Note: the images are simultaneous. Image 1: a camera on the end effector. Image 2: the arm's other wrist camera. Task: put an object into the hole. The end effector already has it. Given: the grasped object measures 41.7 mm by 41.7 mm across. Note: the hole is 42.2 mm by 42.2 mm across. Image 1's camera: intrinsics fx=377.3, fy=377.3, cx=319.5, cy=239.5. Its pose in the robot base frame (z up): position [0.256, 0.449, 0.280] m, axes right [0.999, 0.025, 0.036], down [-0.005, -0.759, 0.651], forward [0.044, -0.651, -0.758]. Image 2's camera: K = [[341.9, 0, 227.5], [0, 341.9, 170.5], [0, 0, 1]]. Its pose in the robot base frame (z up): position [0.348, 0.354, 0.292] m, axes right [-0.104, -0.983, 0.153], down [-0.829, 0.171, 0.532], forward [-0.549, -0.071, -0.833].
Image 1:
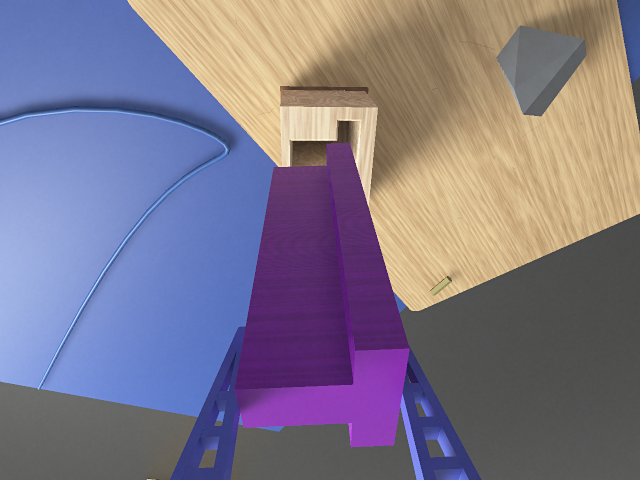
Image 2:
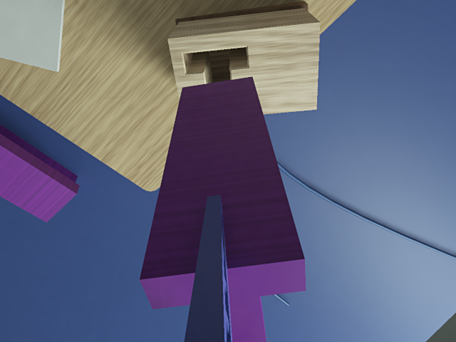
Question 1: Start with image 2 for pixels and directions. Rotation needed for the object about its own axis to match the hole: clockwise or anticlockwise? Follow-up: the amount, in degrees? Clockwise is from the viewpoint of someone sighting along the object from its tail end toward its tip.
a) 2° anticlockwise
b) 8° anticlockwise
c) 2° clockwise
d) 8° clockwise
c
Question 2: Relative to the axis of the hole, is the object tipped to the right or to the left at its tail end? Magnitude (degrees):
Right, 3°
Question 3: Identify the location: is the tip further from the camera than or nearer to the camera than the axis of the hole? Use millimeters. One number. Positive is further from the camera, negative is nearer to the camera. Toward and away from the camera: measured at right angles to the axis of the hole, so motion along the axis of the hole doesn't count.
8.0
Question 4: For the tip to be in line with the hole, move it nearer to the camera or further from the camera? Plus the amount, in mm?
Nearer, 8.0 mm
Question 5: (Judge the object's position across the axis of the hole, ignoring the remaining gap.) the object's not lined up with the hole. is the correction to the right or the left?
to the left
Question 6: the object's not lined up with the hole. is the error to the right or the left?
to the right
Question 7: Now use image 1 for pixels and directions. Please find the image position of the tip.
[312, 179]
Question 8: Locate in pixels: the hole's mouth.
[324, 154]
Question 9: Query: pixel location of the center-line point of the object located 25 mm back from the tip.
[312, 200]
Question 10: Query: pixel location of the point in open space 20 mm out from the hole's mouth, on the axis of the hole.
[326, 165]
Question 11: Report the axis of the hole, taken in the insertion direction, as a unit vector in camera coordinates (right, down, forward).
[-0.04, -0.52, 0.86]
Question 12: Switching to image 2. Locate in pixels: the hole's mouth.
[218, 81]
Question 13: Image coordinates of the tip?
[222, 114]
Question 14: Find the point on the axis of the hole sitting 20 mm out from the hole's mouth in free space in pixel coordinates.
[217, 92]
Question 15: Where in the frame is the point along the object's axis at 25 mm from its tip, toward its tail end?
[223, 133]
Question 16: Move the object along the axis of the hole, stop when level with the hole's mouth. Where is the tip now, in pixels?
[224, 93]
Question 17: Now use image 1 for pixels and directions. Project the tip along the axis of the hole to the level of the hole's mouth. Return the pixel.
[310, 158]
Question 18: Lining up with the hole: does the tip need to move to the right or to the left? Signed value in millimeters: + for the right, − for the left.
9.0
